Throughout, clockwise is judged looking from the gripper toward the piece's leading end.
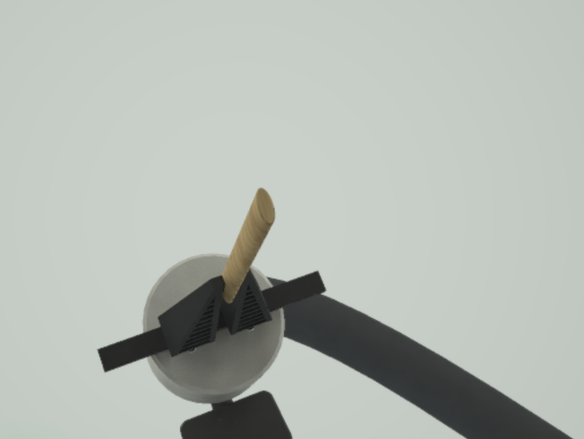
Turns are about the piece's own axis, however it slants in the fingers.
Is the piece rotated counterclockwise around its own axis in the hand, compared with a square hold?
yes
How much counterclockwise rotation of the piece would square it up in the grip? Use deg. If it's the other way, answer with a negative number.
-8
